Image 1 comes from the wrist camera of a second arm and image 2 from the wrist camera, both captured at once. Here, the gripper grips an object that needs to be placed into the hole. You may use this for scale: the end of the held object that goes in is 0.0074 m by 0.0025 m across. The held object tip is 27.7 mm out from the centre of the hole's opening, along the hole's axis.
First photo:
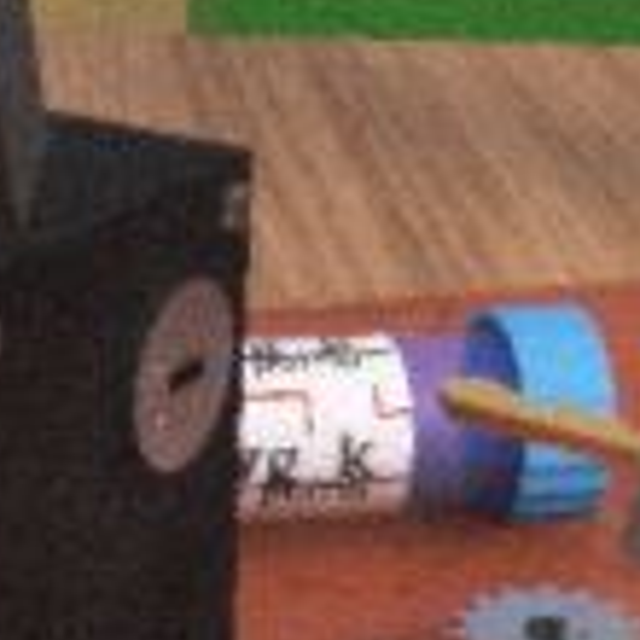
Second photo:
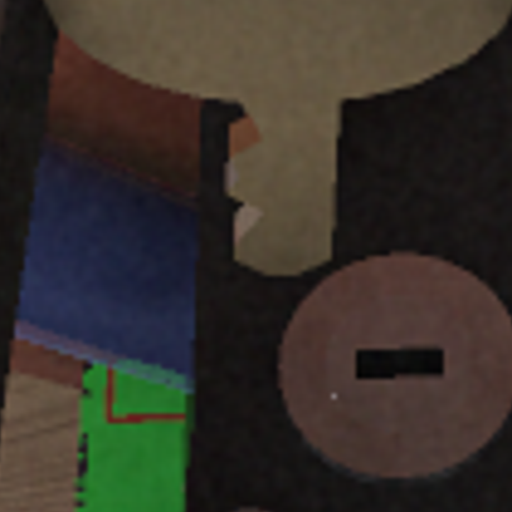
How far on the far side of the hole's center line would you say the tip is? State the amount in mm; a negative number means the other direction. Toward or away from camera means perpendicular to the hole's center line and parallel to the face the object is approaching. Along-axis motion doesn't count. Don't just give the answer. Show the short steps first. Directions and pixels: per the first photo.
The first photo: tip at (442, 392), hole at (185, 375)
The second photo: tip at (281, 259), hole at (399, 363)
Let g be the gap along the axis, d the offset away from the first photo's camera, and s the offset downward in the first photo
s ≈ -4.7 mm
In the first photo it looks 27.7 mm out along the axis: 0.89 g + 0.46 d = 27.7
In the second photo it looks -8.1 mm across the axis (right is positive): -0.89 d + 0.46 s = -8.1
Solving: g = 27.7 mm, d = 6.7 mm
Answer: 6.7
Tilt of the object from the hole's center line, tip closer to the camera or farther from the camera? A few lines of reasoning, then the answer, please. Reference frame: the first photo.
Tip at (442, 392)
20 mm back along its center line: (606, 437)
If it were straight, that would be at (613, 432)
The difference has a component of 4.5 px closer to the camera
At about 2.77 px/mm, that's 4.5 / 2.77 = 1.6 mm
Its back end leans asin(1.6 / 20) = 5° that way, so its tip points farther from the camera
Answer: farther
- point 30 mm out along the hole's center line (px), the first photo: (429, 434)
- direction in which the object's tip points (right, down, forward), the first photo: [-0.90, -0.23, 0.37]
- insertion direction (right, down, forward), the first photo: [-0.94, -0.20, 0.29]
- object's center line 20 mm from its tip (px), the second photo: (280, 138)
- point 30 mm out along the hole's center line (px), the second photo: (386, 224)
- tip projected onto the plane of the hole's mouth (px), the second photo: (310, 382)
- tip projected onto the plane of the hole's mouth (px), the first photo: (221, 340)
